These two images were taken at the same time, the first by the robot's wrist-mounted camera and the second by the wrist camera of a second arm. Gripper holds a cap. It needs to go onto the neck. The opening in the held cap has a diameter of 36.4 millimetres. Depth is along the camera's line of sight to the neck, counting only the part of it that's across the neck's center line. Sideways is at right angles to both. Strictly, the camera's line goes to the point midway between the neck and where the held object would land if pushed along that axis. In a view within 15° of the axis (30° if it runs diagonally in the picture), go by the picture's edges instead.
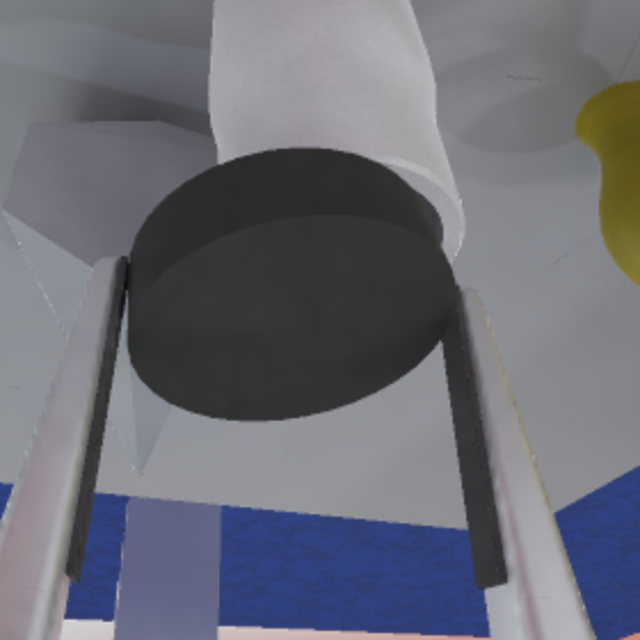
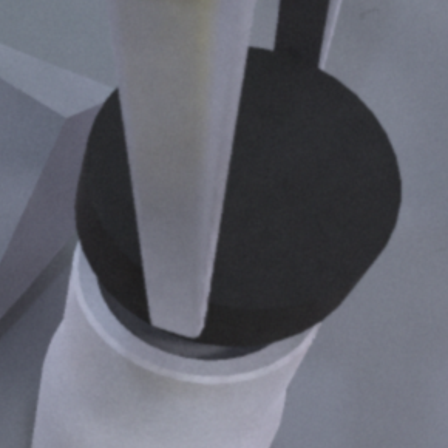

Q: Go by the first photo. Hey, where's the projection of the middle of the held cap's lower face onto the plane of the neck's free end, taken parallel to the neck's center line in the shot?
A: (281, 246)
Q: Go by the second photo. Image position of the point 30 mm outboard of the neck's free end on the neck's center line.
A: (252, 117)
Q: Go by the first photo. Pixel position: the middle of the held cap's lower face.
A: (282, 262)
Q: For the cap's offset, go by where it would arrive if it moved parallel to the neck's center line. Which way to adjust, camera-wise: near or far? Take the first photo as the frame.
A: Far.
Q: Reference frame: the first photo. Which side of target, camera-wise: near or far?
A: Near.
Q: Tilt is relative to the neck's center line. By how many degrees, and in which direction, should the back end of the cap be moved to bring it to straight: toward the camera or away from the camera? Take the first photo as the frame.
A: 3°, away from the camera
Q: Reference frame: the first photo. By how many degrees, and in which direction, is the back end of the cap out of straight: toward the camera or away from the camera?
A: 3°, toward the camera
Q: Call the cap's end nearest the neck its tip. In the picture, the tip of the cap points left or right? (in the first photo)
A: left
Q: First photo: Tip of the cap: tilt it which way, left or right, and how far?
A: 7° to the right
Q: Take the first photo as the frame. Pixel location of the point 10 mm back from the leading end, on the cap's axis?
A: (295, 323)
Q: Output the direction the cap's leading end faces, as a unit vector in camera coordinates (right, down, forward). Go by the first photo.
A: [-0.17, -0.64, 0.75]
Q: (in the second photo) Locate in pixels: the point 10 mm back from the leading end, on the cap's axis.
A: (238, 176)
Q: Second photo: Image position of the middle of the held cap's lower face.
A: (219, 216)
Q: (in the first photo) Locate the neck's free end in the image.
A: (340, 247)
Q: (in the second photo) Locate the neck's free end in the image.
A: (199, 272)
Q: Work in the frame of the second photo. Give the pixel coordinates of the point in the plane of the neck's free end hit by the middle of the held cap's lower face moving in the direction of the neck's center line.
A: (215, 228)
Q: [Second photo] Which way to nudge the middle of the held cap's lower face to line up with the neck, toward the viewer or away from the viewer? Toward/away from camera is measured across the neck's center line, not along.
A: Toward
